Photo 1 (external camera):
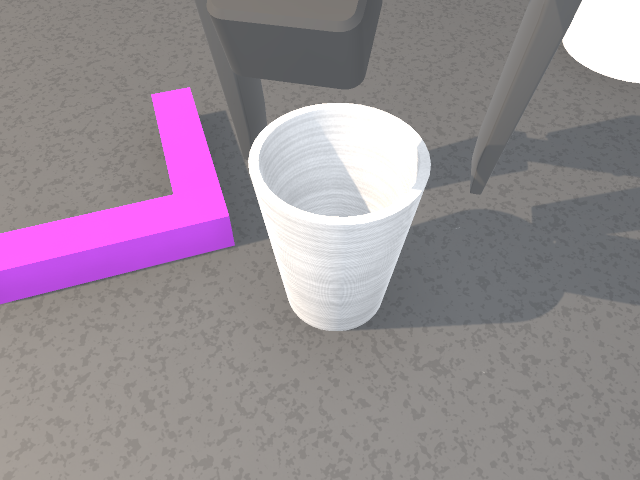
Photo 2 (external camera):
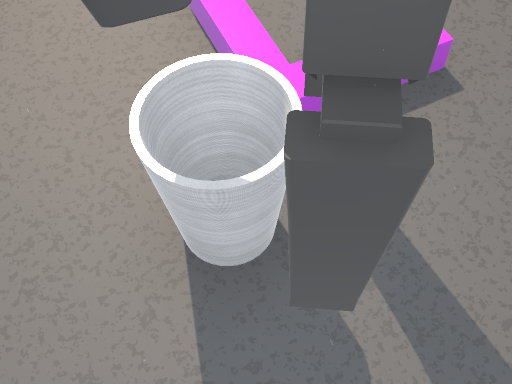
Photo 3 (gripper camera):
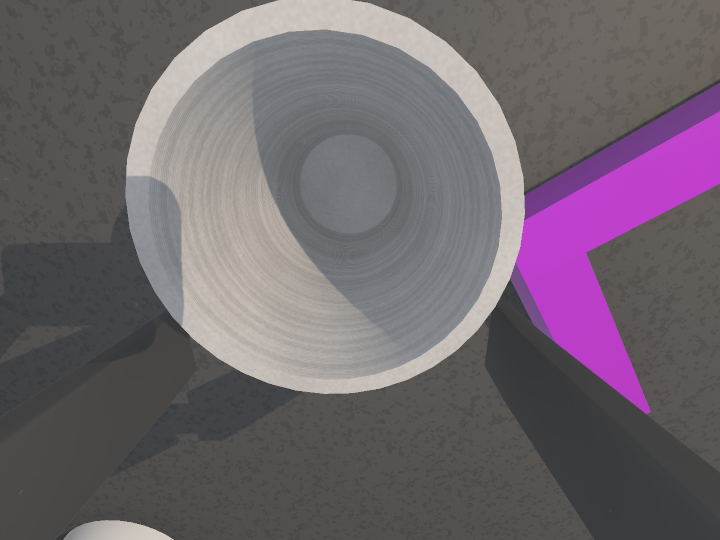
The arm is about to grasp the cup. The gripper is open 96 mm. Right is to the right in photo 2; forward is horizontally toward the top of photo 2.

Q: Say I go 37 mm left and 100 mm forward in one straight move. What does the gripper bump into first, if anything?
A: The cup
